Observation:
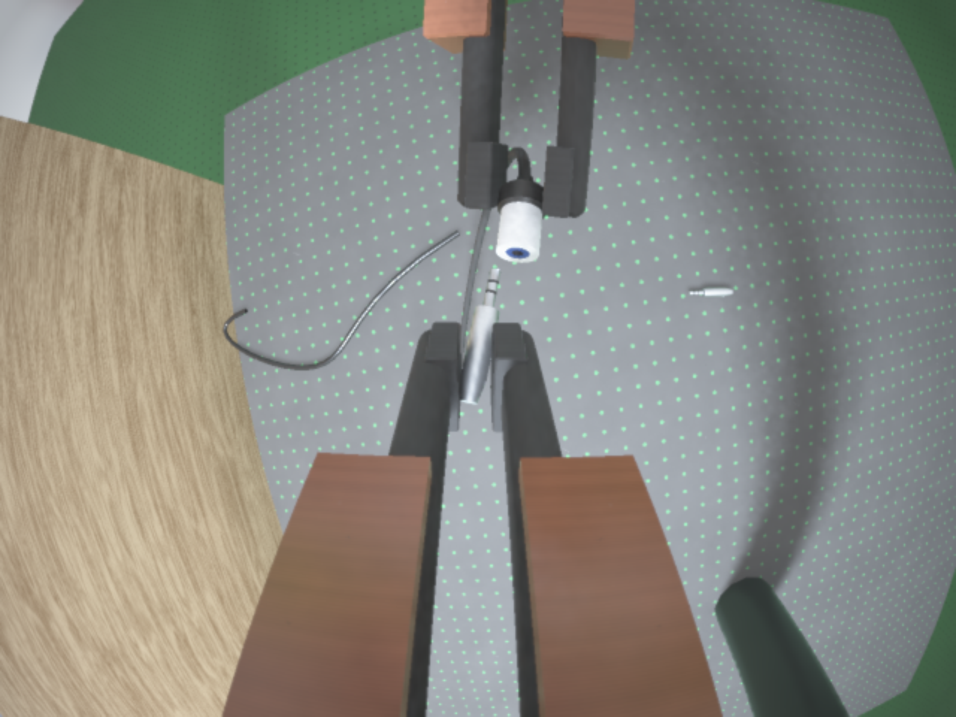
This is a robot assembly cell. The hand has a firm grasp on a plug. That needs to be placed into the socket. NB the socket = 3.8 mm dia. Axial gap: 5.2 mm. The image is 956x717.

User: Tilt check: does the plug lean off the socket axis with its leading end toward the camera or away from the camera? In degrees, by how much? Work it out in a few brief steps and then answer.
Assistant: Leading end at [495, 269]
30 mm back along its center line: [477, 360]
If it were straight, that would be at [483, 361]
The difference has a component of 0.0 px toward the camera
At about 0.7 px/mm, that's 0.0 / 0.7 = 0.0 mm
Its back end leans asin(0.0 / 30) = 0° that way
So: 0°
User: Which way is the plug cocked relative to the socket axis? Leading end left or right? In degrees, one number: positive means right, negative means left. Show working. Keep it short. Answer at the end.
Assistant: Leading end at [495, 269]
30 mm back along its center line: [477, 360]
If it were straight, that would be at [483, 361]
The difference has a component of 6.7 px left
At about 3.37 px/mm, that's 6.7 / 3.37 = 2.0 mm
Its back end leans asin(2.0 / 30) = 4° that way, so its leading end points right
So: 4
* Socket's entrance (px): [517, 253]
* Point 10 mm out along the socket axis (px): [514, 281]
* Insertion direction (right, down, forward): [0.13, -0.97, 0.19]
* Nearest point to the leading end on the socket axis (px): [515, 267]
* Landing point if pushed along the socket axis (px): [497, 254]
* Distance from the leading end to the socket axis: 6.9 mm
